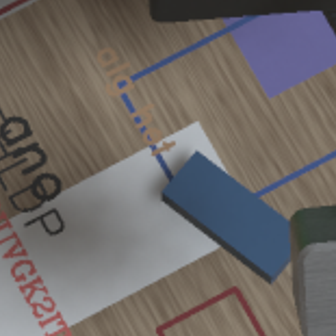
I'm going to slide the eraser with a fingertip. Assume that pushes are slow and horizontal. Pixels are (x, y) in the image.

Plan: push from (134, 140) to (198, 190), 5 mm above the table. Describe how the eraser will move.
It slides along with almost no turn.
